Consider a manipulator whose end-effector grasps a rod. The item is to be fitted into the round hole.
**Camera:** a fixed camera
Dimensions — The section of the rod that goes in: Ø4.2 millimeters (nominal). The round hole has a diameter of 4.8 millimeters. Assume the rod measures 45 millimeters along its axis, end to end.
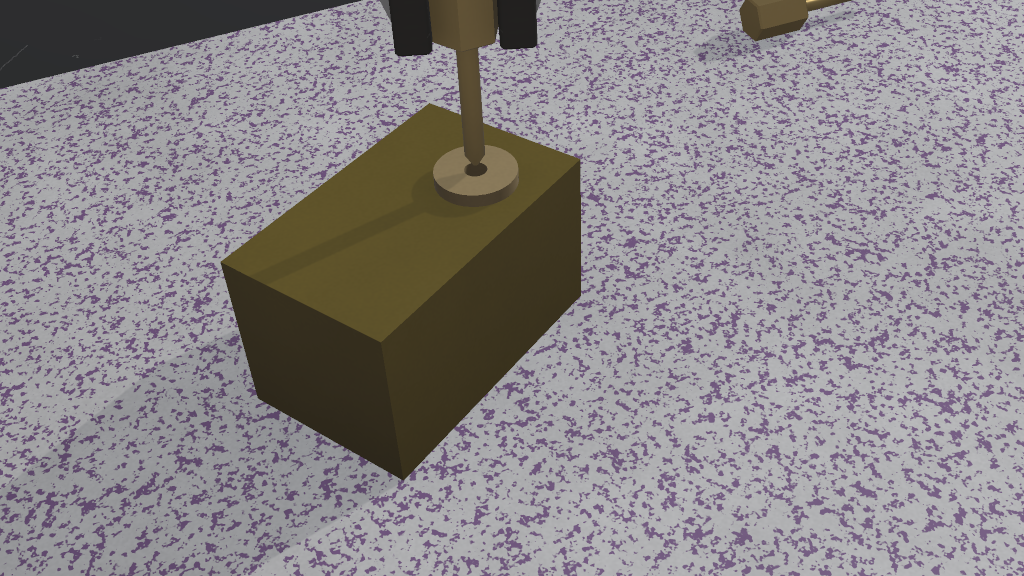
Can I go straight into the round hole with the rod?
Yes. It's lined up and straight, so guide it straight in.
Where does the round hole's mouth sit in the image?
(475, 169)
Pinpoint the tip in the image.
(475, 163)
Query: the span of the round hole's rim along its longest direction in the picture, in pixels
24 px
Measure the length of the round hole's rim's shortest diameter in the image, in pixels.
14 px
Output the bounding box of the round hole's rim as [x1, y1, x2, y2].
[463, 162, 487, 176]
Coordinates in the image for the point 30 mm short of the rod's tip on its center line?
(465, 31)
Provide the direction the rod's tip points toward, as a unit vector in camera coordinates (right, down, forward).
[0.04, 0.74, 0.67]
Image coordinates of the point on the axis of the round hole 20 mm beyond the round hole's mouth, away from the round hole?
(469, 84)
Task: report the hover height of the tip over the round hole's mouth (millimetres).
1.4 mm
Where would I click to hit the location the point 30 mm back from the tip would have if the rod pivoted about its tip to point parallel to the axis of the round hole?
(465, 31)
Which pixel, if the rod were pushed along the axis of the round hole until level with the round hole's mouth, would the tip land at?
(476, 169)
